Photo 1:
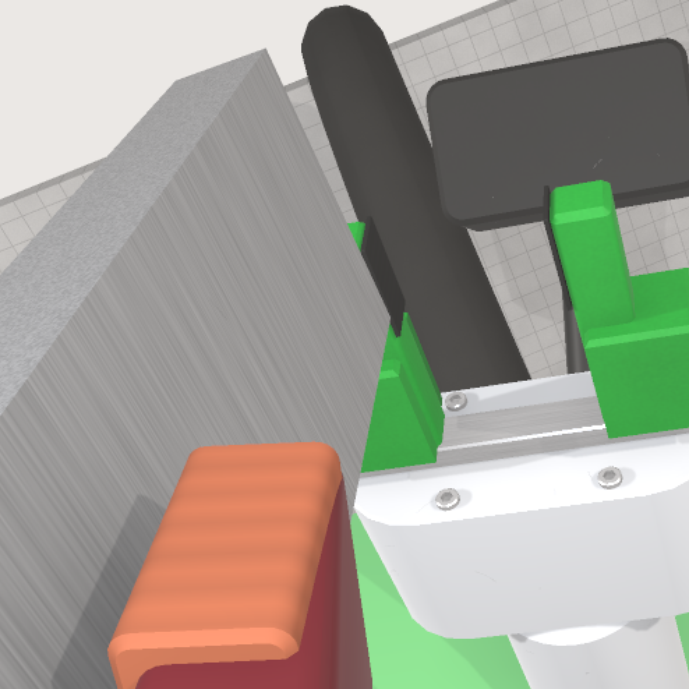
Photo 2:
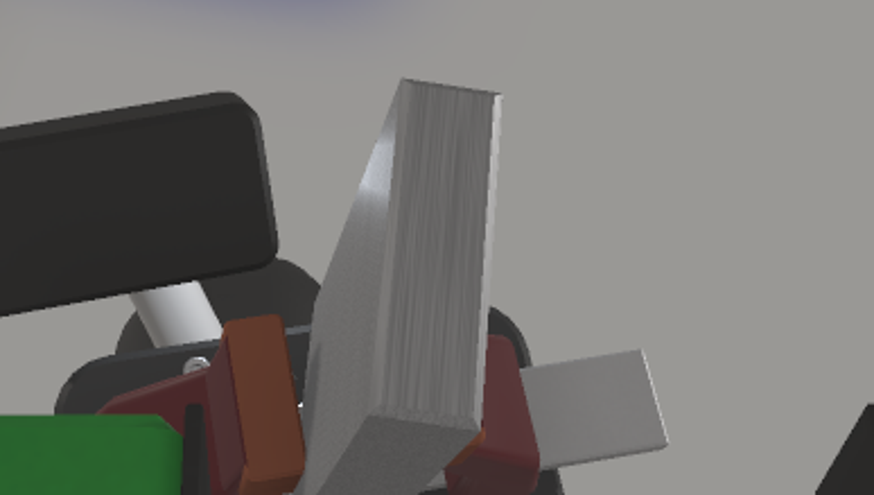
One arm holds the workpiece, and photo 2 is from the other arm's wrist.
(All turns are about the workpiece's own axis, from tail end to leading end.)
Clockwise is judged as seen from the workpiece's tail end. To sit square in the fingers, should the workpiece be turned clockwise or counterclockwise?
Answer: Clockwise
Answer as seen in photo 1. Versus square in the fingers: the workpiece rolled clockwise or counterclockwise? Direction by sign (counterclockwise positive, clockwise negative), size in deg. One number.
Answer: +17
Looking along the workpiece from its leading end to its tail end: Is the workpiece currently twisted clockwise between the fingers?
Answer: Yes
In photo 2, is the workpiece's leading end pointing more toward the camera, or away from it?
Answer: Toward
